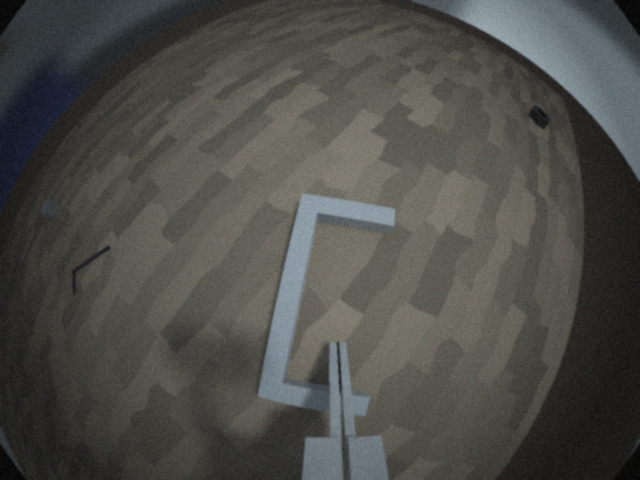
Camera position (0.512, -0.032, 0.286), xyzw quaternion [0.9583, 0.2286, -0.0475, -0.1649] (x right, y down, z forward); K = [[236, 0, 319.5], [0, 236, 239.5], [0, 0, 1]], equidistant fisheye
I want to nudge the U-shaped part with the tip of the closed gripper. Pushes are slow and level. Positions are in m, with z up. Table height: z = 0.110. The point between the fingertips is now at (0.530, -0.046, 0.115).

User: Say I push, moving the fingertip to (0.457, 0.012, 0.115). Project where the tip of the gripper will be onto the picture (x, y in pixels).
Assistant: (286, 236)

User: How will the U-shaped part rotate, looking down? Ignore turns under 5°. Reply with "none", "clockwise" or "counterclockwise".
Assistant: counterclockwise
